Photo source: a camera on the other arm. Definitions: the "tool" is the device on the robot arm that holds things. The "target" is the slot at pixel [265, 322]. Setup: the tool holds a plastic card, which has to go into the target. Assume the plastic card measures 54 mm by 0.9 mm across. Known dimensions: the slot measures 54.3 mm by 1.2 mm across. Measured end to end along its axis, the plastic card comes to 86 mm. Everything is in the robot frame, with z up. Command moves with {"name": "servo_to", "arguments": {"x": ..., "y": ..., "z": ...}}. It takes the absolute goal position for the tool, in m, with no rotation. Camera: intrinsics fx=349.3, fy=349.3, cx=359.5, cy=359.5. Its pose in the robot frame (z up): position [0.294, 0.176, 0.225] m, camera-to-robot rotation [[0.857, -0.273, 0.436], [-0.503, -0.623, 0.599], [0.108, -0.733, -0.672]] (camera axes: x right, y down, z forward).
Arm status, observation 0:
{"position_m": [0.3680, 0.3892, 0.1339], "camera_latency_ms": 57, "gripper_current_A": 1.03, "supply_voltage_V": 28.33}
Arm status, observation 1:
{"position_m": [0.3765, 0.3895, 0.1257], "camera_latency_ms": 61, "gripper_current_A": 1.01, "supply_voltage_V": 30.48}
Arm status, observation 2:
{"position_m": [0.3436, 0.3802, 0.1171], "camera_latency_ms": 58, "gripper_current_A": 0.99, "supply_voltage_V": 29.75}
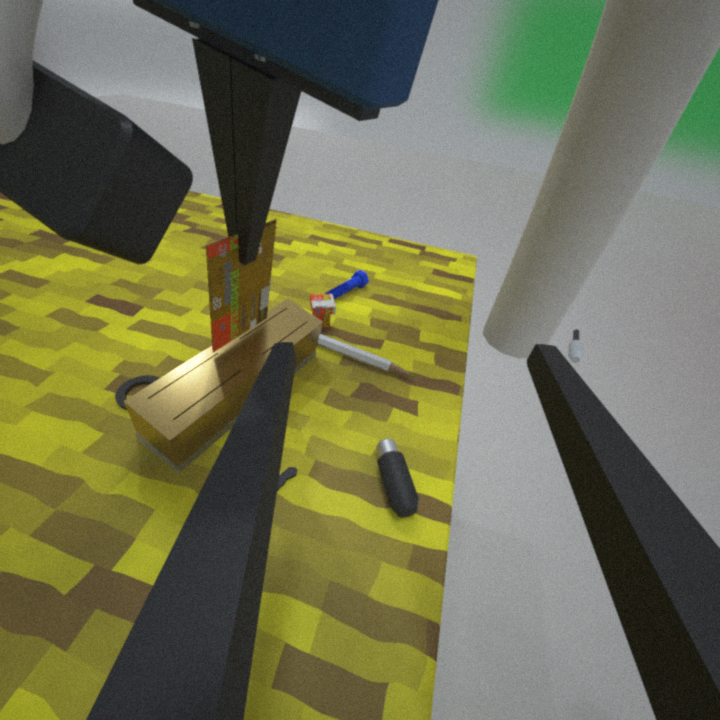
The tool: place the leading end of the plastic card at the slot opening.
{"name": "servo_to", "arguments": {"x": 0.3658, "y": 0.3923, "z": 0.1137}}
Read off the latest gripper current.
0.99 A
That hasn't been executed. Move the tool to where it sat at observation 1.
{"name": "servo_to", "arguments": {"x": 0.3765, "y": 0.3895, "z": 0.1257}}
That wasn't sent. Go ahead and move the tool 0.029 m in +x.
{"name": "servo_to", "arguments": {"x": 0.3726, "y": 0.3802, "z": 0.1171}}
